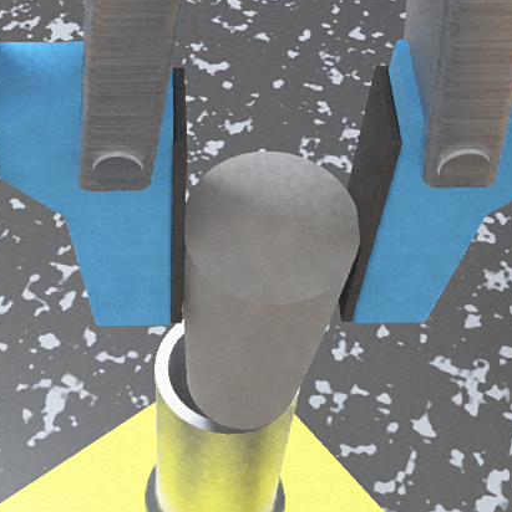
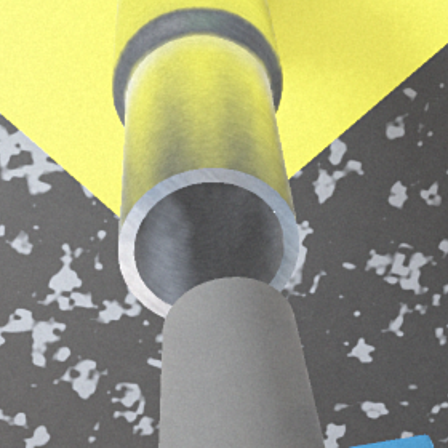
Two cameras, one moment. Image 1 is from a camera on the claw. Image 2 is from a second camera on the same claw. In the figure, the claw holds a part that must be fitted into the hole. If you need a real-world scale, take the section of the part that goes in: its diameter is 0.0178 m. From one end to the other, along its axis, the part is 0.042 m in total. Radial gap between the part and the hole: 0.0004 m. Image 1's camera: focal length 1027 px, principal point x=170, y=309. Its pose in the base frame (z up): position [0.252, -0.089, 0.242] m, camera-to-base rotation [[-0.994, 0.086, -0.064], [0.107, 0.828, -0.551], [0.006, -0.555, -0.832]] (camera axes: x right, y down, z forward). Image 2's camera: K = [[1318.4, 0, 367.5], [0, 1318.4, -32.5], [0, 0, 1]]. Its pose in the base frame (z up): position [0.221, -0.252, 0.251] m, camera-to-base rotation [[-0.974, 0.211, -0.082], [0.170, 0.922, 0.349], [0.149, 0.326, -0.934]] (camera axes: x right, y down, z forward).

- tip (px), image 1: x=242, y=376
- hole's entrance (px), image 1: x=228, y=368
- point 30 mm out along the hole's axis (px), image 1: x=240, y=250
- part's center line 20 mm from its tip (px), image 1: x=254, y=315
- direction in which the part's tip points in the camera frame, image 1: [-0.01, 0.44, 0.90]
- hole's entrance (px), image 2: x=209, y=248
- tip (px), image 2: x=229, y=329
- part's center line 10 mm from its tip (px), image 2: x=235, y=390
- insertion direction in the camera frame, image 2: [-0.15, -0.33, 0.93]
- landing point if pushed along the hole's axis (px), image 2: x=225, y=290
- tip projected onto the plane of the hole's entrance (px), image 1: x=238, y=404
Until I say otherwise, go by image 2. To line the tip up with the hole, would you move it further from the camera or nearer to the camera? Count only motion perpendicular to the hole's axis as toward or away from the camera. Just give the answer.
nearer
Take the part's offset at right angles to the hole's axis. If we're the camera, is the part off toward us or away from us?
away from us
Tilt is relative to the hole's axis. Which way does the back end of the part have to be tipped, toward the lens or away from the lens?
Toward the lens
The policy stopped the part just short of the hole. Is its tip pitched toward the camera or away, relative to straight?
Its tip is pitched toward the camera.
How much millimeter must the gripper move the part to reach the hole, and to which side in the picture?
2 mm to the left
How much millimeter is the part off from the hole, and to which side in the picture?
2 mm to the right
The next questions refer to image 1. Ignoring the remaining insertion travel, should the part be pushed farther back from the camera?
Yes.
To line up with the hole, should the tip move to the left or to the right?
left
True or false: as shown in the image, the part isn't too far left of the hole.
True
